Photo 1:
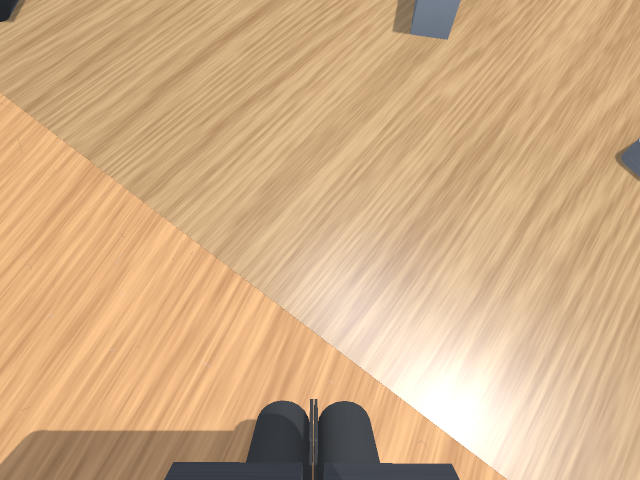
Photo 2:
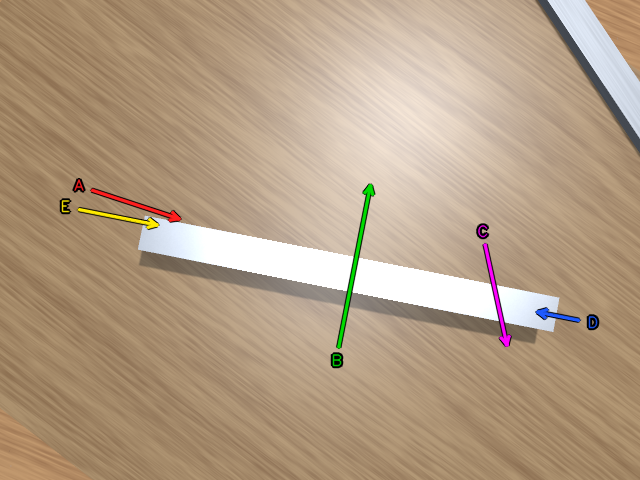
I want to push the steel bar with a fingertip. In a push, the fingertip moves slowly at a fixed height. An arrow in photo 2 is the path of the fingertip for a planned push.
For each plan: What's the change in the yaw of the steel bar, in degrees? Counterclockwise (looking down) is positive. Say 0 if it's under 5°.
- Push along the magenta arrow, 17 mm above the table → -17
